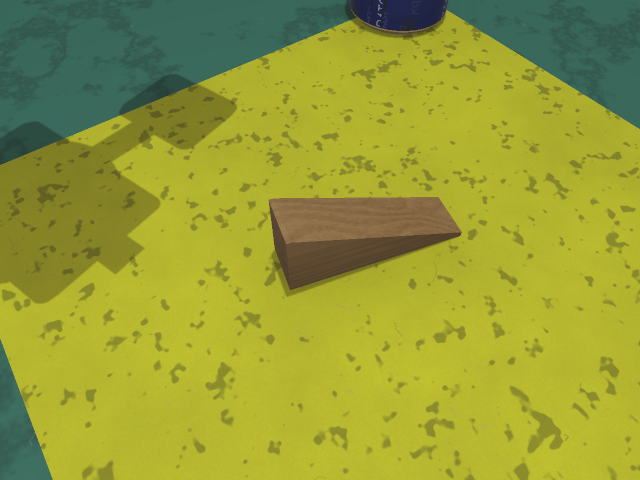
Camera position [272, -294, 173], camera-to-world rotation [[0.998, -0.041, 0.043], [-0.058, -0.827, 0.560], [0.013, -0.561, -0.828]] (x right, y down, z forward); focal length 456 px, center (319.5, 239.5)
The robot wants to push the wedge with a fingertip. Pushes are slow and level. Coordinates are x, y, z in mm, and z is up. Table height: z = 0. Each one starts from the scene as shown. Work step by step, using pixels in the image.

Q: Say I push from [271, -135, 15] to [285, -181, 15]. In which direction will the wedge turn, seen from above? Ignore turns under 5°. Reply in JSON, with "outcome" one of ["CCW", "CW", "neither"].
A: Center of mass: [346, 234]
Path: [295, 150] to [332, 228]
Looking along the push, its line passes 5 mm right of the center of mass.
Pushing on the right turns it counterclockwise.
Answer: {"outcome": "CCW"}

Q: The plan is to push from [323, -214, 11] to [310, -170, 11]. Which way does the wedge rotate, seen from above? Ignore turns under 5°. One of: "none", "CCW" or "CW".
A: Center of mass: [346, 234]
Path: [434, 297] to [385, 211]
Looking along the push, its line passes 21 mm right of the center of mass.
Pushing on the right turns it counterclockwise.
Answer: CCW

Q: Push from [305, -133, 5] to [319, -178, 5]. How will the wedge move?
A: Center of mass: [346, 234]
Path: [363, 160] to [405, 231]
Looking along the push, its line passes 28 mm left of the center of mass.
Pushing on the left turns it clockwise.
Answer: It slides, and turns clockwise by about 30° (seen from above).

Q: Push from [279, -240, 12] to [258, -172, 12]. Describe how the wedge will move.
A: Center of mass: [346, 234]
Path: [326, 367] to [268, 216]
Looking along the push, its line passes 29 mm left of the center of mass.
Pushing on the left turns it clockwise.
Answer: It slides, and turns clockwise by about 55° (seen from above).

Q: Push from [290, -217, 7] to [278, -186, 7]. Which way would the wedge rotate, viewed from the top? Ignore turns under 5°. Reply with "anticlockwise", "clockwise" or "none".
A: Center of mass: [346, 234]
Path: [349, 313] to [316, 248]
Looking along the push, its line passes 13 mm left of the center of mass.
Pushing on the left turns it clockwise.
Answer: clockwise
